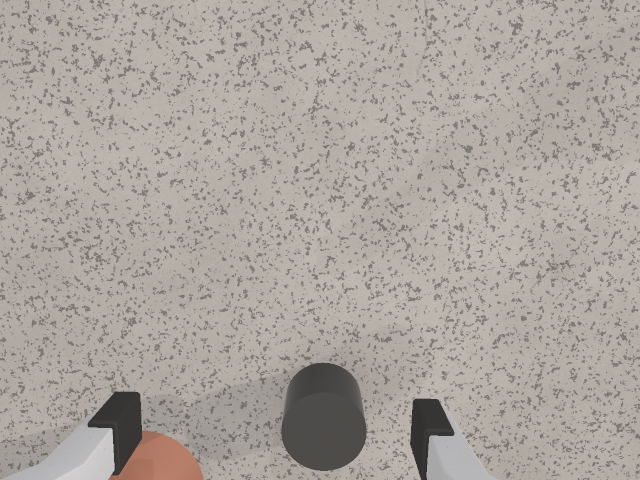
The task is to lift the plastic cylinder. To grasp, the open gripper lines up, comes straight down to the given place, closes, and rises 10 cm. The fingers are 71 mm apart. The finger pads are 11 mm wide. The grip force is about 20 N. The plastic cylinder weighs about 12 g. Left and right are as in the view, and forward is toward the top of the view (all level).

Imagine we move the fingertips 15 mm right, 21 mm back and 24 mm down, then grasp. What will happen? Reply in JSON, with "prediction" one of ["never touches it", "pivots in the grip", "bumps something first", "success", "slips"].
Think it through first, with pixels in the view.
Open fingertips: (221, 436) and (443, 441)
Their height above the table: 25 mm
Way in: clear.
Between the pads: nothing. They close 2 mm short of it.
Answer: {"prediction": "never touches it"}

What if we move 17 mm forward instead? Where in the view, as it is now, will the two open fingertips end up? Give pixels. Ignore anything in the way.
(137, 353) and (413, 360)

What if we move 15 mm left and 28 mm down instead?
(128, 369) and (349, 374)

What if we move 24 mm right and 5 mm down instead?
(236, 406) and (495, 412)
